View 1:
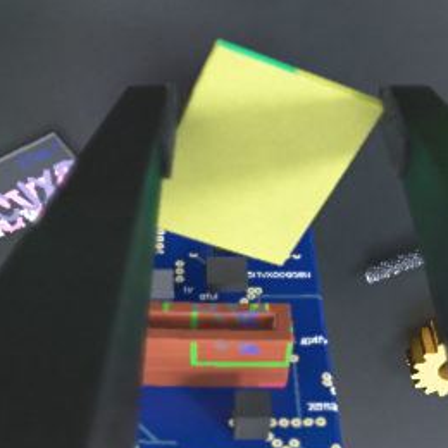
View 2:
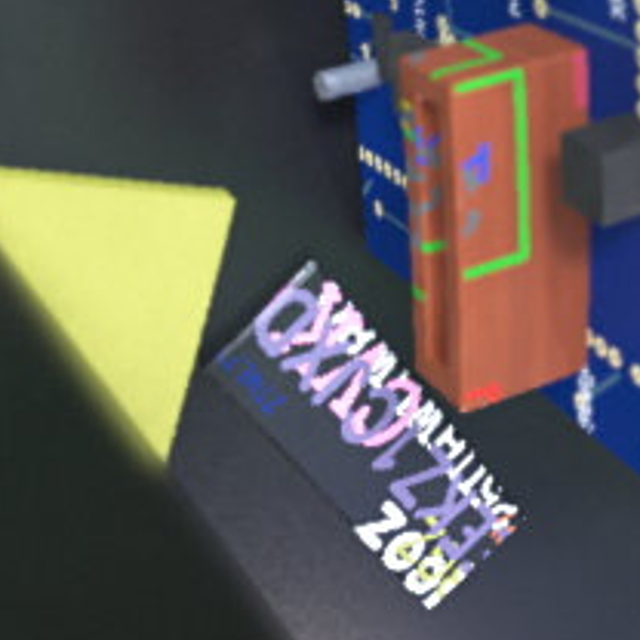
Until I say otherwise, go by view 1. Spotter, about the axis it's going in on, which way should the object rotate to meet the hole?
Counterclockwise

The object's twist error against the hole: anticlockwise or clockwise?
The twist error is clockwise.

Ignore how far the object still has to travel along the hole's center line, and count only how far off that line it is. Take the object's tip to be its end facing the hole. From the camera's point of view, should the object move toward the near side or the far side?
Toward the far side.

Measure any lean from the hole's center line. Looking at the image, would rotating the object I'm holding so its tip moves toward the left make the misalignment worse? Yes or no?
Yes

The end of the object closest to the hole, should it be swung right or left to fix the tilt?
It should be swung right.

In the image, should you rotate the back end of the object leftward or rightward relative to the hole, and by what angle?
Leftward, 20°
